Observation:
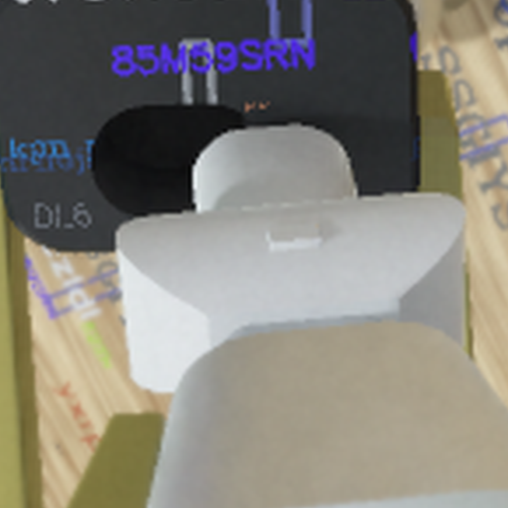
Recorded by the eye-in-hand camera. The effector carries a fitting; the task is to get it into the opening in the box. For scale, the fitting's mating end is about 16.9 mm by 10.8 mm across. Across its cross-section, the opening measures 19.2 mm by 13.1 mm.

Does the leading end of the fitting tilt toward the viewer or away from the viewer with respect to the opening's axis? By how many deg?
Toward, 8°
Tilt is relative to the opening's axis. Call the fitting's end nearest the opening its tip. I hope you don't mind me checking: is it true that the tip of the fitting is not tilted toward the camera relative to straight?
No
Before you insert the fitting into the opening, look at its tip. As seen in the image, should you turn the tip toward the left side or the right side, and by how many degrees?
The right side, 6 degrees
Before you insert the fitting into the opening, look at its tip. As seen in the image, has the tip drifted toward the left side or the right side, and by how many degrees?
The left side, 6 degrees
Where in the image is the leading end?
(269,166)
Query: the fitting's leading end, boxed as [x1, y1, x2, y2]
[200, 125, 337, 207]
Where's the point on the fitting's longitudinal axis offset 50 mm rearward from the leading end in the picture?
(327,450)
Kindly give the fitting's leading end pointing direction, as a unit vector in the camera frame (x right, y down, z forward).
[-0.15, -0.61, 0.78]
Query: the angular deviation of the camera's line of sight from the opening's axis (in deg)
21°
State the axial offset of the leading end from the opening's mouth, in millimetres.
1.7 mm
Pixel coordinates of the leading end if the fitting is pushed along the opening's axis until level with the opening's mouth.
(269,160)
